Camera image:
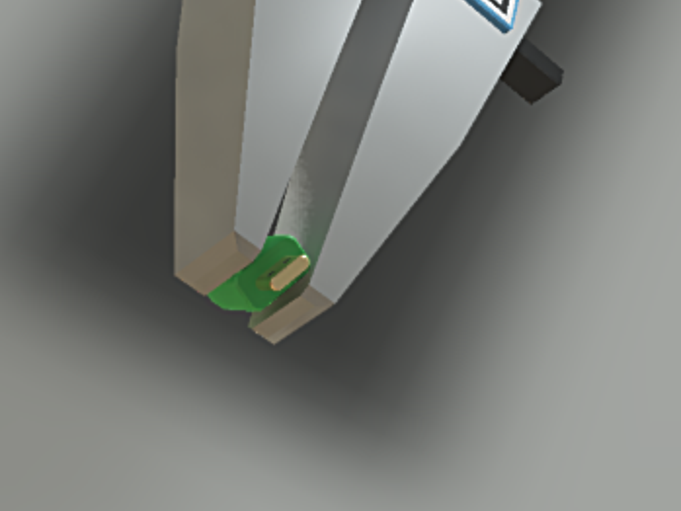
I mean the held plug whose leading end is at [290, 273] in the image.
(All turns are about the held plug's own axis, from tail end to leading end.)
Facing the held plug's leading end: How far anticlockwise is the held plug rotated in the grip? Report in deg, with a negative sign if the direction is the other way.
-19.3

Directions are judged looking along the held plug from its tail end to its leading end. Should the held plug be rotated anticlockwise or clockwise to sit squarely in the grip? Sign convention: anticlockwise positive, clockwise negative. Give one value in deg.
-19.3

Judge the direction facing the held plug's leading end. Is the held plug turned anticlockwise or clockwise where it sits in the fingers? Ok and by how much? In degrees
19.3° clockwise

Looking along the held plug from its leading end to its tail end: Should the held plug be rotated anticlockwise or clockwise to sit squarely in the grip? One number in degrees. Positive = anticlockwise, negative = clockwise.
+19.3
